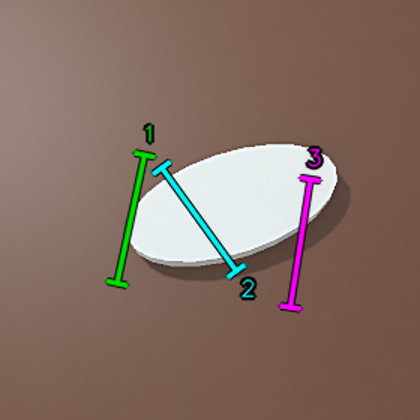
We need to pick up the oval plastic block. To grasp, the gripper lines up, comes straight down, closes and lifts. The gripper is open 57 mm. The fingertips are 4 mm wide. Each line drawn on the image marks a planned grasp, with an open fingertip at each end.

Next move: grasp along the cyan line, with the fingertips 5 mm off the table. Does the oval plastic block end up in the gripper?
Yes.
